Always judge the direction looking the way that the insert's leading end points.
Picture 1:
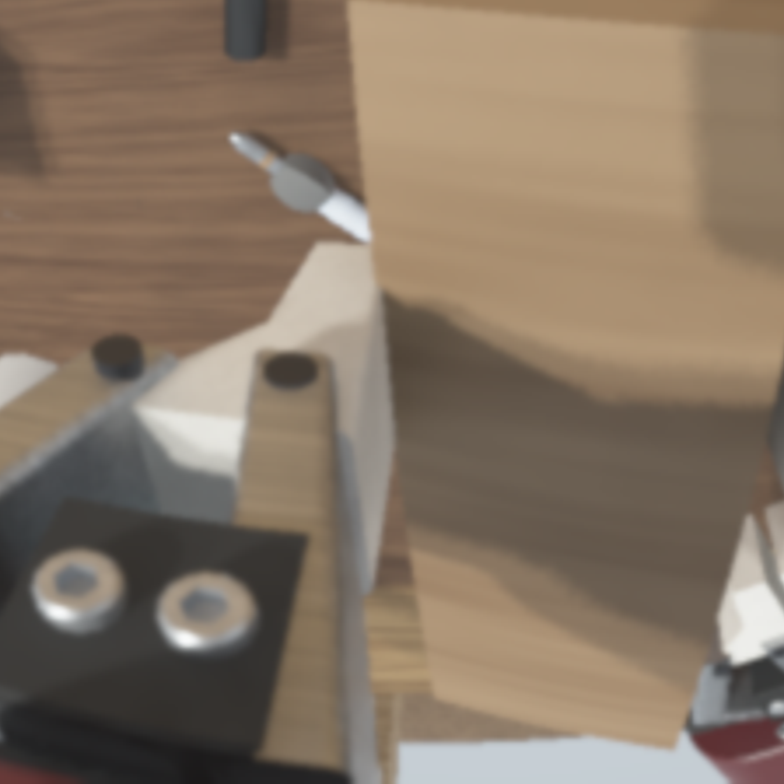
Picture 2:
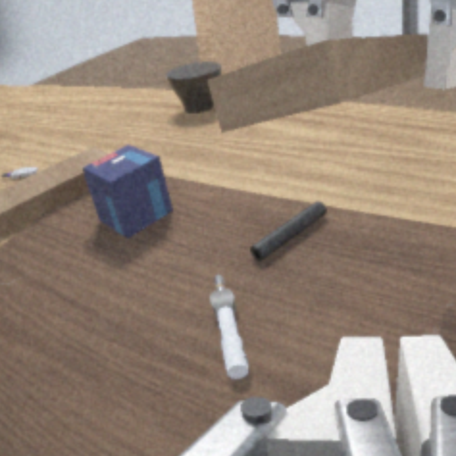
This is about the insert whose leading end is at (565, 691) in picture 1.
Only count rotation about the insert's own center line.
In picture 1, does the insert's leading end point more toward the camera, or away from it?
Away
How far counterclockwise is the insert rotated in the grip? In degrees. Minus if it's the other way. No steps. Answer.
-19
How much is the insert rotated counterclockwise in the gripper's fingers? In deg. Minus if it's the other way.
-19
